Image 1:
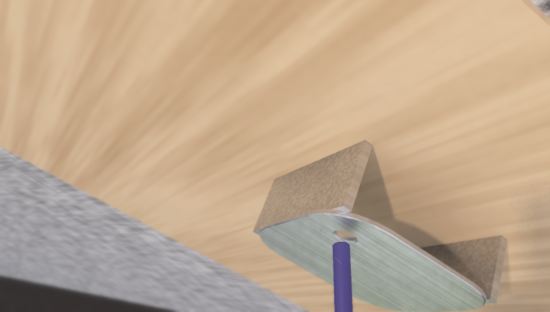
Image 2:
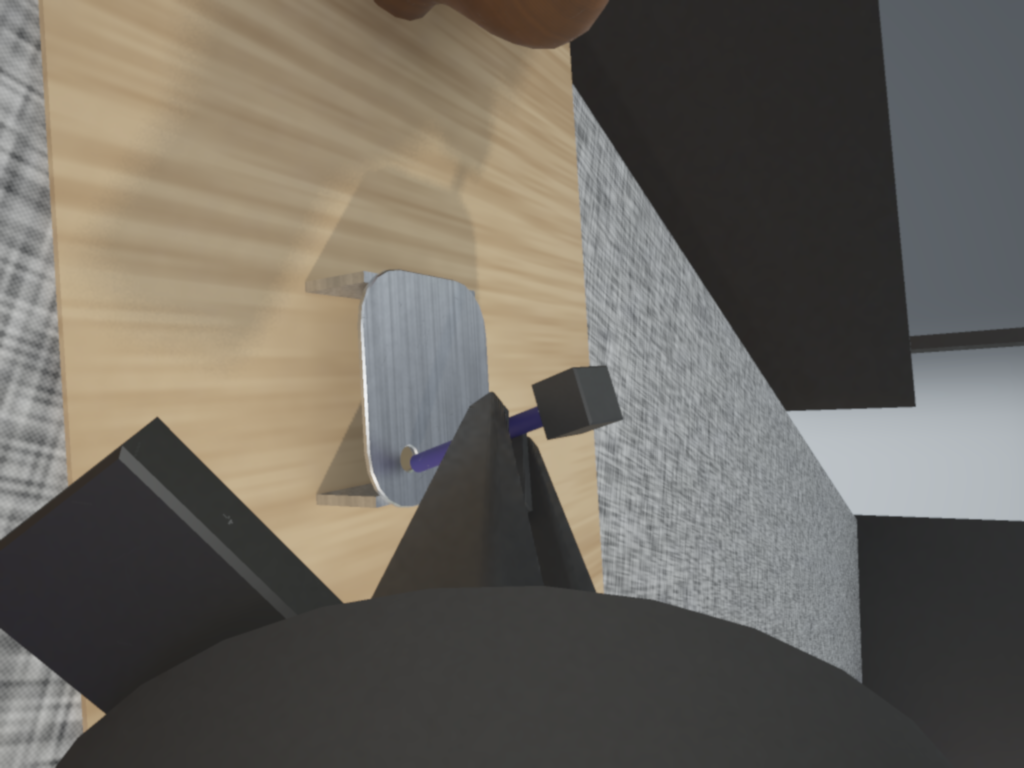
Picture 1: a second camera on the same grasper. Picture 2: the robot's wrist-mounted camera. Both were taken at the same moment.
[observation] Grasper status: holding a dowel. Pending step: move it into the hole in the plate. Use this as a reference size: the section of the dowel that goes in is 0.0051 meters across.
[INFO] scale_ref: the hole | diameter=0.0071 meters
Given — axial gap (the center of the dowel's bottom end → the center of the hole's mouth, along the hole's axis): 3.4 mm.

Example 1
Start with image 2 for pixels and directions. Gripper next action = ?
Tilt the dowel's tail end 14 degrees toward the bottom of the picture and 13 degrees away from the viewer, pivoting on its tip. Move the dowel 1.5 mm toward the top of the picture and 1.0 mm away from the viewer. Then slide it straight in.
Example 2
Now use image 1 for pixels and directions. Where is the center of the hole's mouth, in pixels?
(345, 236)
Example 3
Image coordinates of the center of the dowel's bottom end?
(341, 244)
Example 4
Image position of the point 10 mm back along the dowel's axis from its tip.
(342, 277)
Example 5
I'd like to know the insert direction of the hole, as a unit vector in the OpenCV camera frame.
[0.34, -0.83, 0.45]
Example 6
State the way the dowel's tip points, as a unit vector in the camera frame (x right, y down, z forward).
[0.02, -0.87, 0.50]
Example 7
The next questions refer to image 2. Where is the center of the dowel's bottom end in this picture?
(416, 464)
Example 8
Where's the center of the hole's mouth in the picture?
(409, 458)
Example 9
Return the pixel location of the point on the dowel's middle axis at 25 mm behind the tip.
(476, 440)
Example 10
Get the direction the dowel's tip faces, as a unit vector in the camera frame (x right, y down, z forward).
[-0.70, 0.31, 0.65]
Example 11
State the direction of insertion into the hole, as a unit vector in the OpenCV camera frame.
[-0.85, 0.05, 0.52]
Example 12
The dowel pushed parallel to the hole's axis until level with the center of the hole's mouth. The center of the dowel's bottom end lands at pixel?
(407, 463)
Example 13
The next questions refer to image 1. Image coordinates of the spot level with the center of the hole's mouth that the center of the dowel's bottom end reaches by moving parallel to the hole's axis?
(344, 234)
